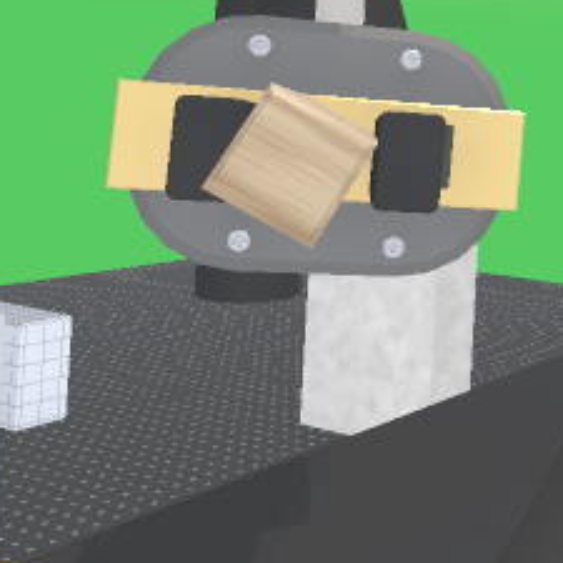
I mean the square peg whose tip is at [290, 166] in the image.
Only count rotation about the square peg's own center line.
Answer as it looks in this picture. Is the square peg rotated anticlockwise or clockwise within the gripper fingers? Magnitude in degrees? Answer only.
clockwise, 26.3°
